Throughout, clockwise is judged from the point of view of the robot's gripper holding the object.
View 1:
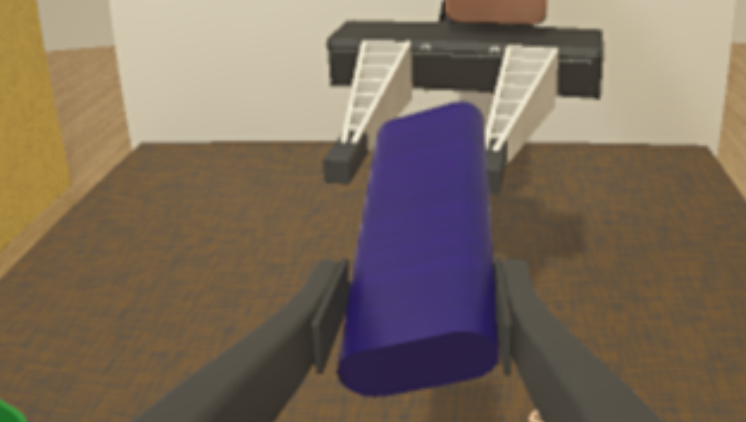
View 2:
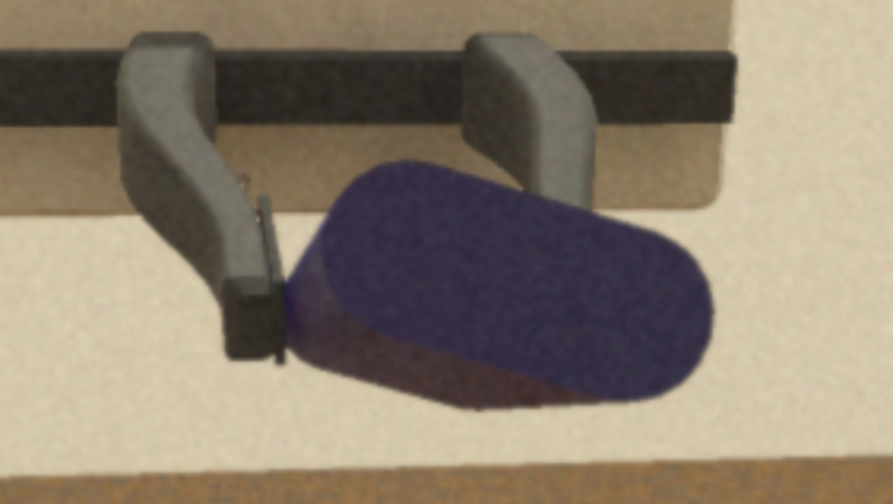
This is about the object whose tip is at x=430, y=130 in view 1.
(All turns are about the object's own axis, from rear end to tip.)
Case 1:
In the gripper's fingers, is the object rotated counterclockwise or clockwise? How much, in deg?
counterclockwise, 17°
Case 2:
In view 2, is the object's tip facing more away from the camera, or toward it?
toward
